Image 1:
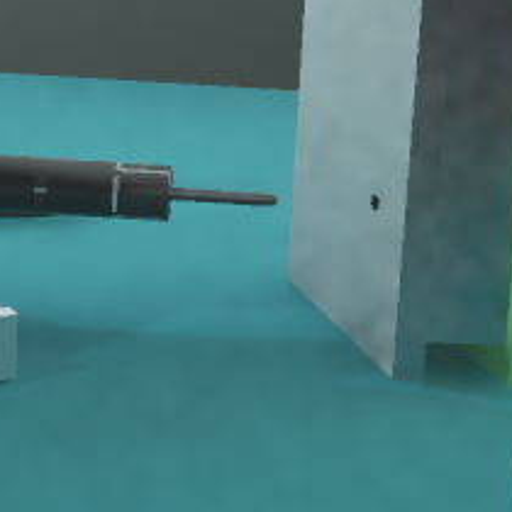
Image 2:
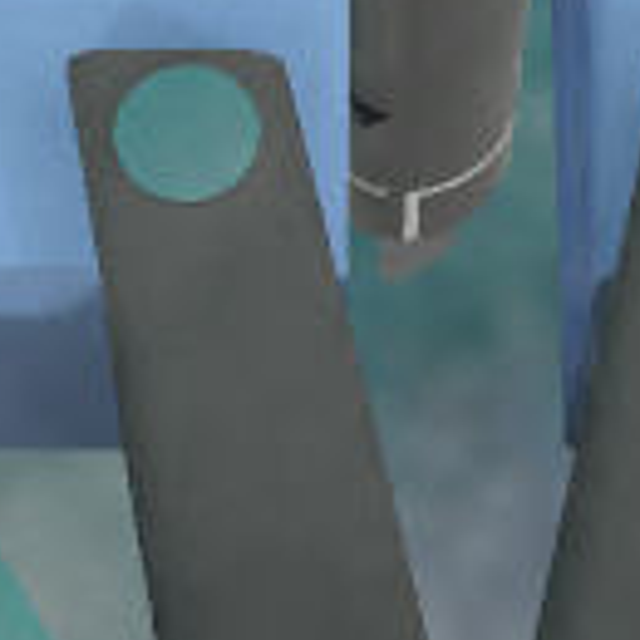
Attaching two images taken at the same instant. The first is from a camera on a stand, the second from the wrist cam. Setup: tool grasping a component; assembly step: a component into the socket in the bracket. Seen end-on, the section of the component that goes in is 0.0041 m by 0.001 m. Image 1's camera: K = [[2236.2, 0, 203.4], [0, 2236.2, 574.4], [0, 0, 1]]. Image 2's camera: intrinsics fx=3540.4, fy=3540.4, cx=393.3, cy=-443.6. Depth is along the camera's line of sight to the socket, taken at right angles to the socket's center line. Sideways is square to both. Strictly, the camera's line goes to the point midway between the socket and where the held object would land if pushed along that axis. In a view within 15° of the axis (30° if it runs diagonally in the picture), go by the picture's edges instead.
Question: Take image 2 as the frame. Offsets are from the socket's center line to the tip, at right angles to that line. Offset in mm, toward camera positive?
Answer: -2.1 mm

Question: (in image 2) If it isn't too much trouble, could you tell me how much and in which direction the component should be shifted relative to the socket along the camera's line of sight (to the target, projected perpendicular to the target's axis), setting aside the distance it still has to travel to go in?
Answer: 2.1 mm toward the camera

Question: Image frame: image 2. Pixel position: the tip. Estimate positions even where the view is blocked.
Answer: (416, 262)

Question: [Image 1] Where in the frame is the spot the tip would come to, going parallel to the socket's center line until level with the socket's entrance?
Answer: (360, 204)

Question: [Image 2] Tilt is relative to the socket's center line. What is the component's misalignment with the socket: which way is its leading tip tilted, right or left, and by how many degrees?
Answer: Left, 9 degrees

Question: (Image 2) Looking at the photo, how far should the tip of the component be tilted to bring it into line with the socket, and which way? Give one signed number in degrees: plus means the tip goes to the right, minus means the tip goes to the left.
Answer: 9°

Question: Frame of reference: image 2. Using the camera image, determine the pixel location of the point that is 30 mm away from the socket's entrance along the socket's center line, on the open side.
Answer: (215, 260)

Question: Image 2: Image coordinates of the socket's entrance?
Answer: (309, 421)

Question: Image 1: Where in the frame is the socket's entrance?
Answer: (375, 202)

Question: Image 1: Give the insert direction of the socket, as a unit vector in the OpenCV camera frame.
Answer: [0.99, 0.03, 0.11]

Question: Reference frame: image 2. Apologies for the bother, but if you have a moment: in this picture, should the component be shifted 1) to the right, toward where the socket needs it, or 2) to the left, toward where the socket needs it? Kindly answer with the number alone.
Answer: 2

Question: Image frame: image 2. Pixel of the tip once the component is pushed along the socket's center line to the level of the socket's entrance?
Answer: (436, 311)

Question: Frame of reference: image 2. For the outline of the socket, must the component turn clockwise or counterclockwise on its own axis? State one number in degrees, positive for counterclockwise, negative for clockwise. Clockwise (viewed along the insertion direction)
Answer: 2

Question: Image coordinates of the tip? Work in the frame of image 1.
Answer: (277, 200)

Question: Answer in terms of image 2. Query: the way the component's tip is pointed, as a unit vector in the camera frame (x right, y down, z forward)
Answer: [-0.02, 0.53, 0.85]

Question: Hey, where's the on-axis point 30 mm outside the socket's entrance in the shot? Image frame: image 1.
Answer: (91, 189)

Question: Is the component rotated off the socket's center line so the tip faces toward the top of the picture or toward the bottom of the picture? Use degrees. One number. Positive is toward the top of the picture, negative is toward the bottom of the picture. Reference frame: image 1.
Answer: -1
